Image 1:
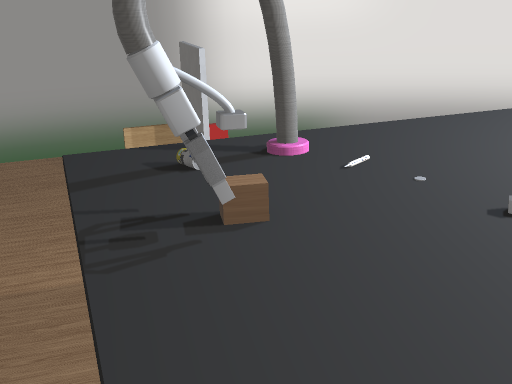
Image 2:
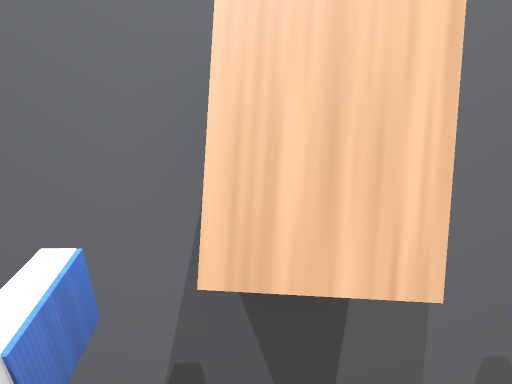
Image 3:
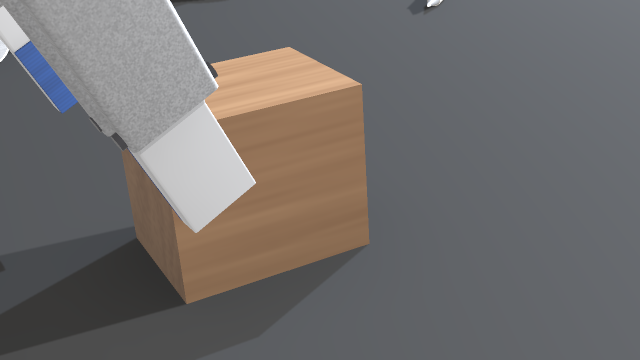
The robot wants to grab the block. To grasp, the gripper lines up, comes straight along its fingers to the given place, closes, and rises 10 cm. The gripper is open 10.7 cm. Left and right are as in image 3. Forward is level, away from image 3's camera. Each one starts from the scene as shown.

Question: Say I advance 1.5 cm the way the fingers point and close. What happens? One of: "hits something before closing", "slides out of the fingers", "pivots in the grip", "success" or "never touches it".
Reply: success

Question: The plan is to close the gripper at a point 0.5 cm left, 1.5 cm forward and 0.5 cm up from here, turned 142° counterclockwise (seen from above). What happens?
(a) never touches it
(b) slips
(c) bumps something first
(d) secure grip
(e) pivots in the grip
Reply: b

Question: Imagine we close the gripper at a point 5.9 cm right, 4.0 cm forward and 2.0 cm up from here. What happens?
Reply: The fingers miss it, and close on air.

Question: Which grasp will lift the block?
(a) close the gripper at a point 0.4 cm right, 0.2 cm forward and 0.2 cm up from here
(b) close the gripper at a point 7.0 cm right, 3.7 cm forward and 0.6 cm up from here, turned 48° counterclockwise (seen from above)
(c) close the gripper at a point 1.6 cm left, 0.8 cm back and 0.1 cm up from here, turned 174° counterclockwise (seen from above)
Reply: (a)

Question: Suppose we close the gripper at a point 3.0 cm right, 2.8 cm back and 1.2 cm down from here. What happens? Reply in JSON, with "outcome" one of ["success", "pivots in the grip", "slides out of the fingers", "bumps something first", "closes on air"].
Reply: {"outcome": "bumps something first"}
